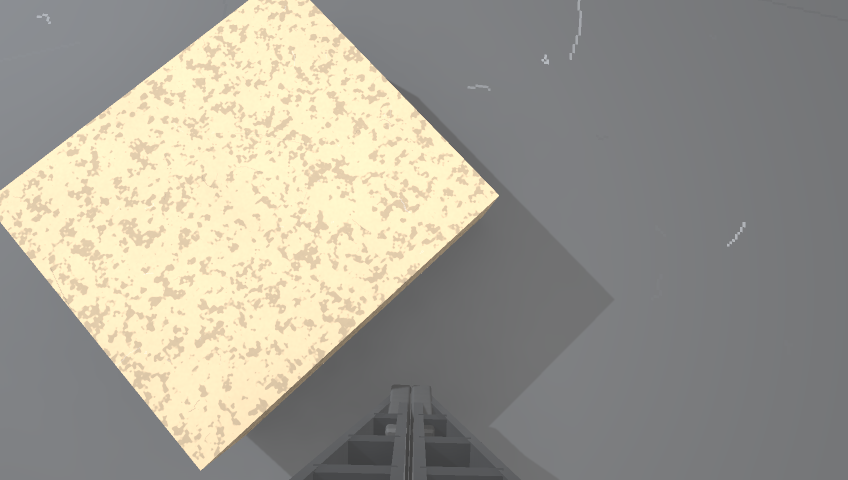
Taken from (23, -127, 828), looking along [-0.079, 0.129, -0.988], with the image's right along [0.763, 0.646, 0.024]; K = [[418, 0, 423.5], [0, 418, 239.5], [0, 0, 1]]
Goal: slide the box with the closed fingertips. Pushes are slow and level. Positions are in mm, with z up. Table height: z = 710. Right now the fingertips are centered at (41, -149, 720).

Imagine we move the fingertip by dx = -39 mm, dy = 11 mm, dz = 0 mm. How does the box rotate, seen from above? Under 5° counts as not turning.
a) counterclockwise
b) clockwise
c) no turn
c

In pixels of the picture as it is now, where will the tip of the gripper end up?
(321, 285)
